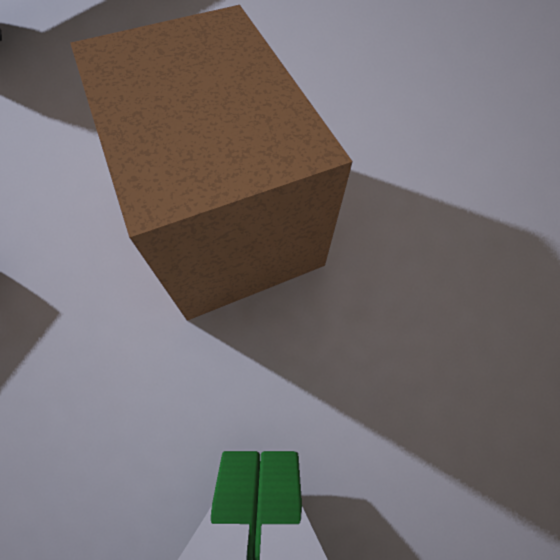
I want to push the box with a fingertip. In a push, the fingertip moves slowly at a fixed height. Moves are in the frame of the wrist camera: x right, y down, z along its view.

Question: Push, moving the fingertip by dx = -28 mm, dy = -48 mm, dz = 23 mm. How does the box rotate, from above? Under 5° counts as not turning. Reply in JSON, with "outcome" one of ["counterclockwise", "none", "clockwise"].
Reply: {"outcome": "clockwise"}

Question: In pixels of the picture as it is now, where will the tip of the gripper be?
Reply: [179, 279]

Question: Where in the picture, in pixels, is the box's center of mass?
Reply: [212, 167]
